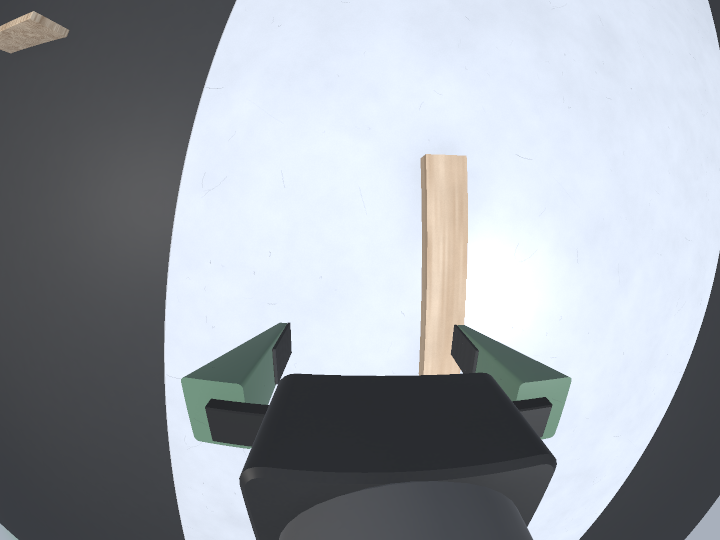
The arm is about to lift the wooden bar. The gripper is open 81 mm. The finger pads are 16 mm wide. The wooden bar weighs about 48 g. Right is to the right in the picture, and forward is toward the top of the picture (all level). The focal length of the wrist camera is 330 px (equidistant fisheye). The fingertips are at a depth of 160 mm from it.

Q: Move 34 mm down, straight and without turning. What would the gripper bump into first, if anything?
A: Nothing

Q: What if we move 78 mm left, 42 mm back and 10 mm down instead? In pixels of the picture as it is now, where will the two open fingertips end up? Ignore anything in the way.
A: [180, 388] and [305, 401]

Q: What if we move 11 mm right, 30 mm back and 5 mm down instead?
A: [317, 385] and [463, 384]

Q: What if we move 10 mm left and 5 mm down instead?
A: [273, 333] and [430, 336]

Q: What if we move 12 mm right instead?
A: [315, 338] and [474, 338]
